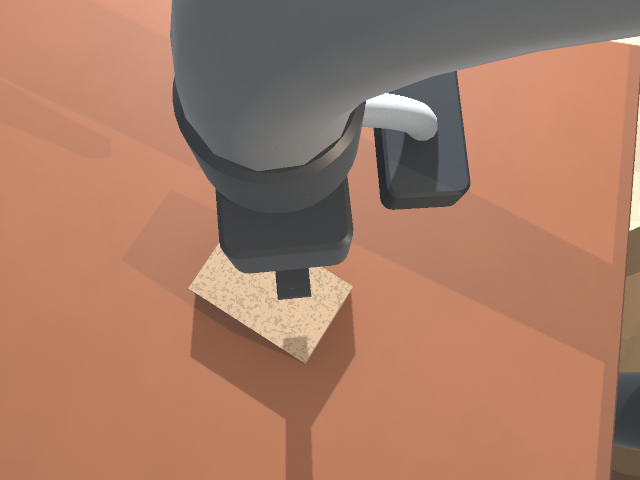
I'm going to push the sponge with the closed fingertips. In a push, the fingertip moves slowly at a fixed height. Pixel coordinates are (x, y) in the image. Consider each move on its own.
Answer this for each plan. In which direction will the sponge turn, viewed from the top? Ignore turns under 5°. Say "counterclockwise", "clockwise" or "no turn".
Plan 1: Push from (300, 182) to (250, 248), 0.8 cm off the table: counterclockwise
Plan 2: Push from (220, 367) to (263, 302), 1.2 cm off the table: no turn
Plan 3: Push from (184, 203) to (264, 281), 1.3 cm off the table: no turn
